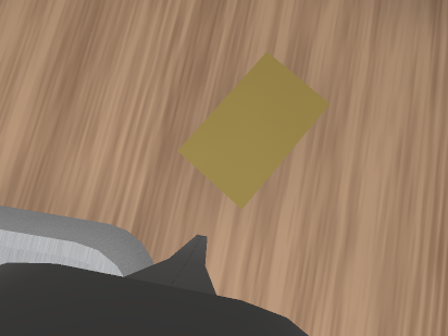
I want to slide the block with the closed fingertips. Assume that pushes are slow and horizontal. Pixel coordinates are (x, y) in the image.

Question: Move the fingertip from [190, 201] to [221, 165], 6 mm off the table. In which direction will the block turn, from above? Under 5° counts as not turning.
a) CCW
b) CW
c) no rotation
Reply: c
